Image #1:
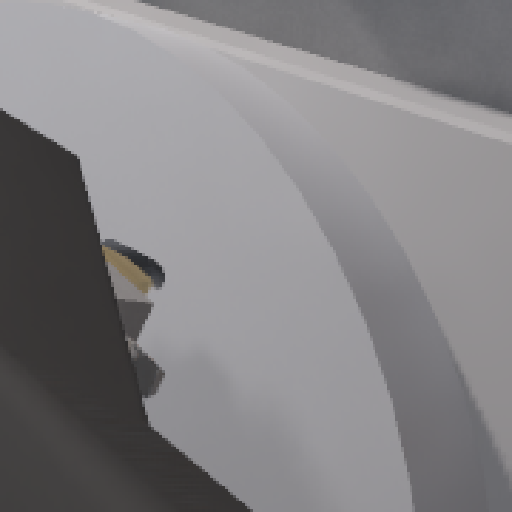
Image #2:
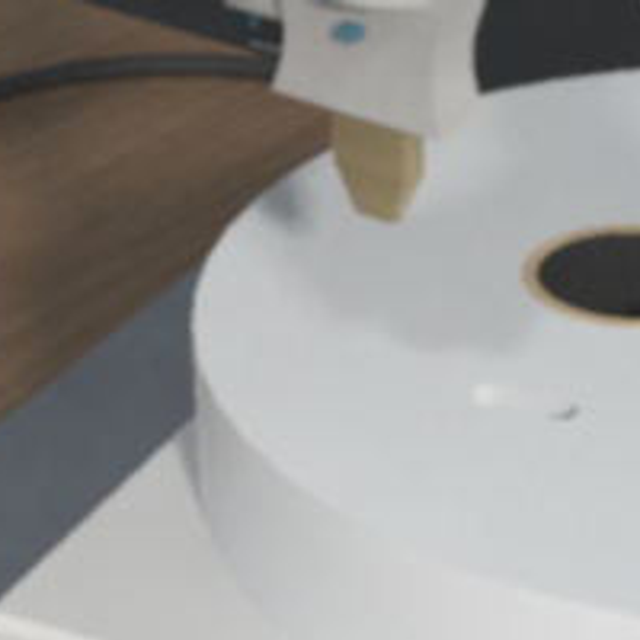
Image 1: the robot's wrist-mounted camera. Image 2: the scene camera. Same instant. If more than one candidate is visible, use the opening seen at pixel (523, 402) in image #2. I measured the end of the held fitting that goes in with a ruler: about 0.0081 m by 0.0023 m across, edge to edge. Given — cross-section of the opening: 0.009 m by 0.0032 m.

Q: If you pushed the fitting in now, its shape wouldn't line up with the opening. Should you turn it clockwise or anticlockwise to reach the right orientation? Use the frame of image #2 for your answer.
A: Turn it anticlockwise.

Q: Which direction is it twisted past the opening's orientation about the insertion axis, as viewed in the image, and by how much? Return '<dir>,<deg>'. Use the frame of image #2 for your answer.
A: clockwise,13

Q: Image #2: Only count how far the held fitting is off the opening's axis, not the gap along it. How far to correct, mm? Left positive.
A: -12 mm

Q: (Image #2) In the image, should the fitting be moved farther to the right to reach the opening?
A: Yes

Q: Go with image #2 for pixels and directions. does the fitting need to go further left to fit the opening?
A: no

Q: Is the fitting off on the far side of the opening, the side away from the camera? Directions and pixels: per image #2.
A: Yes

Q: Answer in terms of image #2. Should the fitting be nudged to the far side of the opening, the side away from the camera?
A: No
